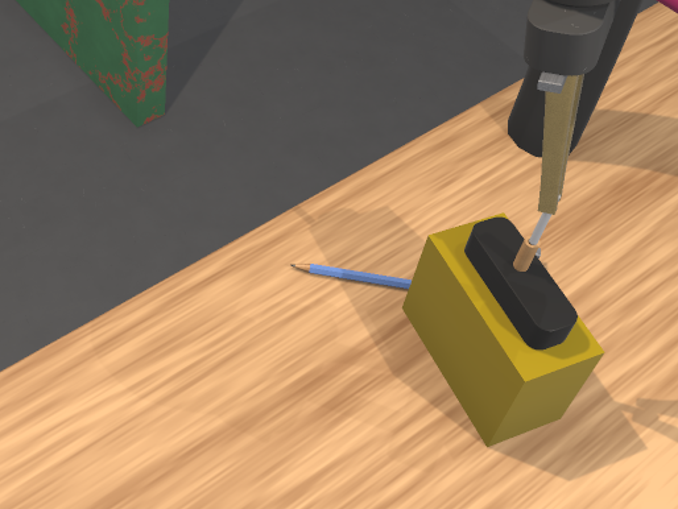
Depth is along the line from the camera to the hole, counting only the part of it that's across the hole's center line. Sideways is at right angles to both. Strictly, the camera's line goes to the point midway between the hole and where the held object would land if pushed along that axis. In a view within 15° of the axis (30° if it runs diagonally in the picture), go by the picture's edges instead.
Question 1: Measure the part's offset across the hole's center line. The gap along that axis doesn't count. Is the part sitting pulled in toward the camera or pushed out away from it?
Pulled in toward the camera, 5.3 mm.
